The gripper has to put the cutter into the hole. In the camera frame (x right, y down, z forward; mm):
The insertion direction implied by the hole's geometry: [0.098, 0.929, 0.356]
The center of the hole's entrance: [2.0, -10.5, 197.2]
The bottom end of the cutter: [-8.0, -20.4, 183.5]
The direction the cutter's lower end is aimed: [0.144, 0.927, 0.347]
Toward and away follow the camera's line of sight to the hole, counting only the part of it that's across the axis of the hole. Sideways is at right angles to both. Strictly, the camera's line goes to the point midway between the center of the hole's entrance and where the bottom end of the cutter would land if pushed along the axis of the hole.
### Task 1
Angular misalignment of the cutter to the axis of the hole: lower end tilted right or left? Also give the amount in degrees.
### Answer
right, 3°

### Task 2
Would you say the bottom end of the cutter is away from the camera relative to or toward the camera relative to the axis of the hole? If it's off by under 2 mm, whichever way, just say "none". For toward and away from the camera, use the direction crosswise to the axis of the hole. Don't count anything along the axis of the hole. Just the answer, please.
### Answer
toward

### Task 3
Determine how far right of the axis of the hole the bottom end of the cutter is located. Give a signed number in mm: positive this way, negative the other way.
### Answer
-9
